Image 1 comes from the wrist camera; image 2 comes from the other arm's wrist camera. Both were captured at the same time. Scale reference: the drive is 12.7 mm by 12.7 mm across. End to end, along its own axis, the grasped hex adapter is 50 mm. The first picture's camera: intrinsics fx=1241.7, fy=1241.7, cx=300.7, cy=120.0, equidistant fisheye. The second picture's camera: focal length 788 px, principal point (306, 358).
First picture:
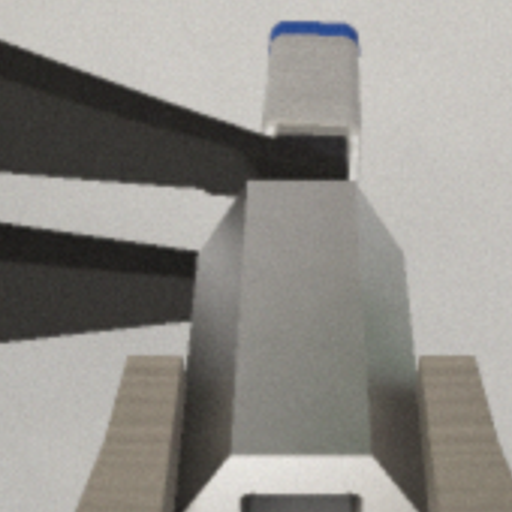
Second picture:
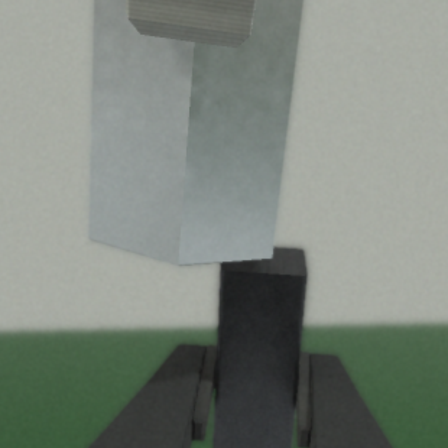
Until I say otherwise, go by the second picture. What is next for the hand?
Swing the grasped hex adapter's back end 3° to the left, pivoting on its leading end. Turn it 2° clockwise, as seen from its back end. Shift the grasped hex adapter 12 mm to the right and 1 mm further from the camera. Then guide it straight on.
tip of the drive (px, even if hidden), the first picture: (305, 306)
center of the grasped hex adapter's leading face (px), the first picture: (301, 252)
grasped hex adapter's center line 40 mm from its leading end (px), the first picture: (301, 465)
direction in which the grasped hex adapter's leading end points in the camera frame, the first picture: [0.00, -0.53, 0.85]
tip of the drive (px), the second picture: (264, 258)
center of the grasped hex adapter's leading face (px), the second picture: (184, 235)
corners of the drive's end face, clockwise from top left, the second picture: (223, 242), (304, 248), (308, 276), (219, 270)
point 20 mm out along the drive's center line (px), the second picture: (273, 120)
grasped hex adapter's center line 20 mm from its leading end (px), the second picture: (195, 91)
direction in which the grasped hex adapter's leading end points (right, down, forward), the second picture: [-0.14, 0.90, 0.41]
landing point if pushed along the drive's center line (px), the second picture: (184, 255)
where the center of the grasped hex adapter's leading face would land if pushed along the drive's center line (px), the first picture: (301, 240)
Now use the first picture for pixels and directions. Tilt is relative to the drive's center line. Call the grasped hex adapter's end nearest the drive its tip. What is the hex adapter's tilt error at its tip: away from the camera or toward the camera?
The tip is off by 3° toward the camera.
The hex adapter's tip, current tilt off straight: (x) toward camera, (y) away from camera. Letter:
x
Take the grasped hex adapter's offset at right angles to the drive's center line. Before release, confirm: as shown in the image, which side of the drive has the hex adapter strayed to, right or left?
Left
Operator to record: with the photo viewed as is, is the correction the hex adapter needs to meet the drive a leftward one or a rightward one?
Rightward
